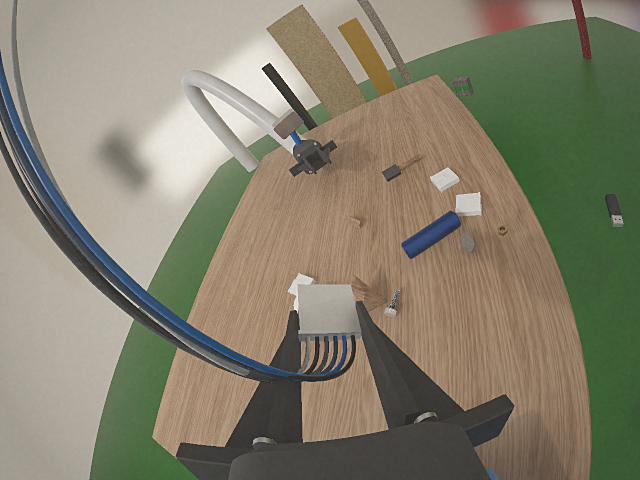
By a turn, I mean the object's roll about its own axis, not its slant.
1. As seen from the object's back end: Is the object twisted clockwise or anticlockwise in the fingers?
Clockwise

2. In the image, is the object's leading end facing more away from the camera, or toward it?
Away

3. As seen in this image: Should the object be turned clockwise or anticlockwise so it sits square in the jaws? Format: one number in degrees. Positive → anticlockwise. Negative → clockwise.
13

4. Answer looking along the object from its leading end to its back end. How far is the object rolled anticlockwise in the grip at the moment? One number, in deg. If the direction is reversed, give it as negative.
13

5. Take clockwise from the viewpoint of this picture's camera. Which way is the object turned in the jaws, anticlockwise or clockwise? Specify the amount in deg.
13° clockwise
